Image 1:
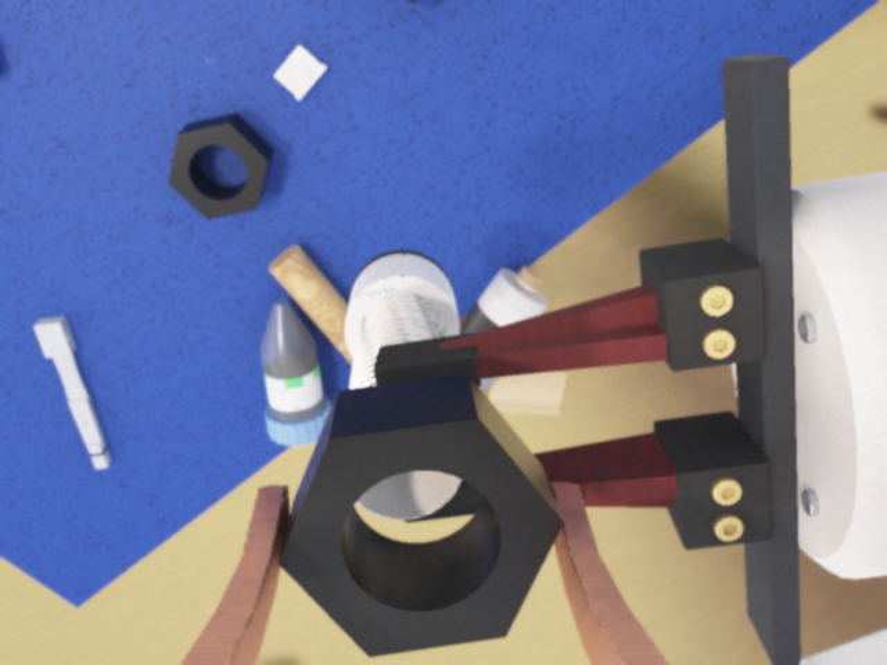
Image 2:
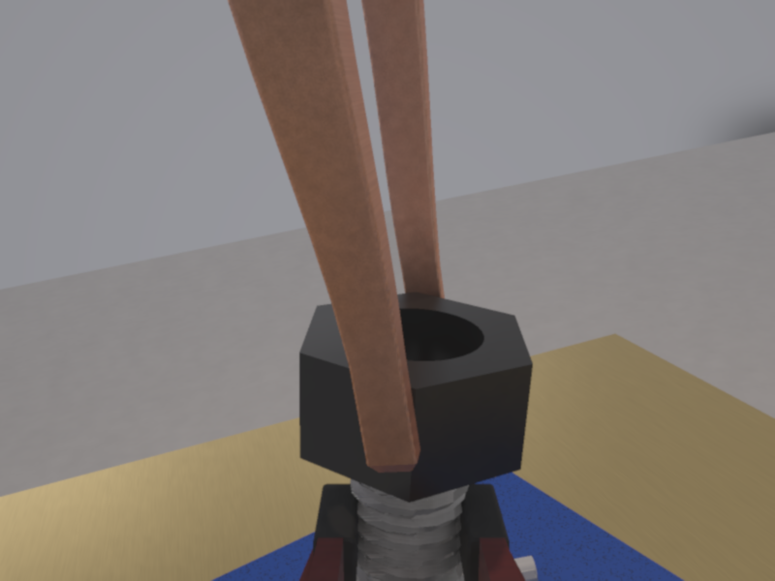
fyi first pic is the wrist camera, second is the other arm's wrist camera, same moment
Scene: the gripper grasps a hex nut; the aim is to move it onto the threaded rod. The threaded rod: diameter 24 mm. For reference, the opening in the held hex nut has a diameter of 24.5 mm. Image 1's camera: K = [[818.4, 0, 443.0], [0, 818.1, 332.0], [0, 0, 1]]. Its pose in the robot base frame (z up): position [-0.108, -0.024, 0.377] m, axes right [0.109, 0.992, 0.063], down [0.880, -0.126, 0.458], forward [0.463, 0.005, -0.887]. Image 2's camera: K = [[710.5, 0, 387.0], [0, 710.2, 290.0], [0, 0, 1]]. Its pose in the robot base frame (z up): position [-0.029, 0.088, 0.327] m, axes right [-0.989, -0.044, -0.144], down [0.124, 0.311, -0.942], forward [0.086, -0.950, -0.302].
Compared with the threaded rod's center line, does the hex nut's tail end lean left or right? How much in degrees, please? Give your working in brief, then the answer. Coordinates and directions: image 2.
Leading end at (410, 432)
20 mm back along its center line: (415, 334)
If it were straight, that would be at (411, 333)
The difference has a component of 4.2 px right
At about 5.57 px/mm, that's 4.2 / 5.57 = 0.8 mm
Its tail end leans asin(0.8 / 20) = 2° that way, so its leading end points left
Answer: right, 2°
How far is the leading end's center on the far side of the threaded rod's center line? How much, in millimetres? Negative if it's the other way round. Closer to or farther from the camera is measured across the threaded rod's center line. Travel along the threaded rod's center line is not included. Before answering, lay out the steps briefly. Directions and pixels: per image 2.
Image 2: leading end at (410, 432), threaded rod at (410, 452)
Image 1: leading end at (417, 481), threaded rod at (402, 467)
Let g be the gap along the axis, d the offset away from image 2's camera, and s the offset to the right in image 2
s ≈ 0.0 mm
In image 2 it looks 3.7 mm out along the axis: 0.86 g + 0.51 d = 3.7
In image 1 it looks 2.8 mm across the axis (right is positive): -0.99 d - 0.14 s = 2.8
Solving: g = 6.0 mm, d = -2.8 mm
Answer: -2.8
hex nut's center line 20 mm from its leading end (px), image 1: (421, 541)
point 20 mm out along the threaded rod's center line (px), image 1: (402, 527)
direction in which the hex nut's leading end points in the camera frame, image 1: [-0.06, -0.29, 0.96]
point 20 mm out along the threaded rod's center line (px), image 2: (411, 358)
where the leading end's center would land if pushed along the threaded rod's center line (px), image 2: (409, 460)
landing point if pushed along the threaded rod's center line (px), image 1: (417, 465)
